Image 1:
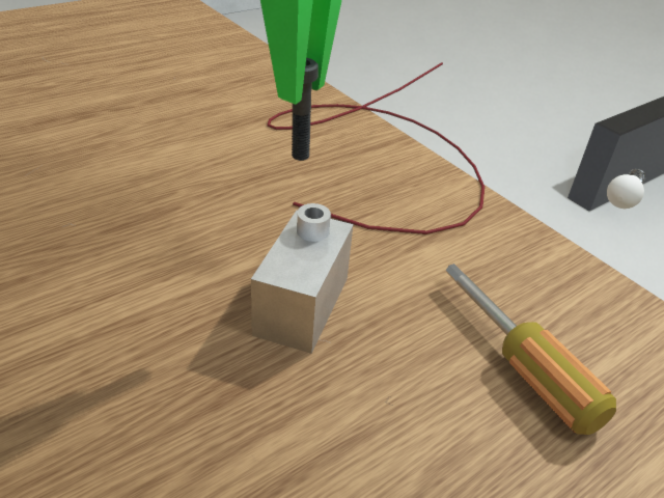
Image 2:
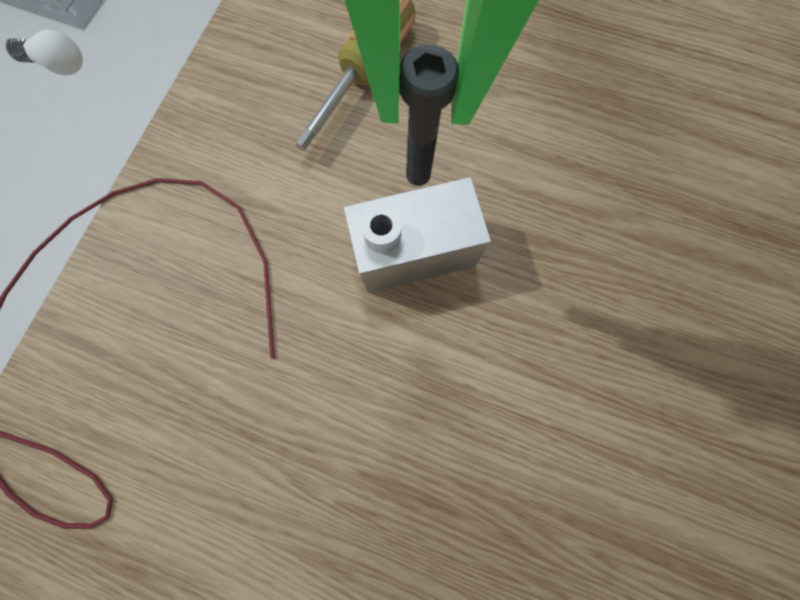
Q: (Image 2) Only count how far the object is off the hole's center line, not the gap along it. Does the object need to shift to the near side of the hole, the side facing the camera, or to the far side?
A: far
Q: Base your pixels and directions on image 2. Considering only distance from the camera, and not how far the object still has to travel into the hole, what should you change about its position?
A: Move it farther from the camera
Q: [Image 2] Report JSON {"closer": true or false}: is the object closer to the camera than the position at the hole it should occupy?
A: {"closer": true}
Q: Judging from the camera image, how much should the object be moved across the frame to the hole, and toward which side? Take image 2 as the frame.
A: 13.9 mm toward the left
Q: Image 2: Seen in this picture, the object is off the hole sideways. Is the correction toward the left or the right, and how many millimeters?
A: Toward the left, 13.9 mm
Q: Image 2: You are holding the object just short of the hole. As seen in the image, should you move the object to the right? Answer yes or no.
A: No
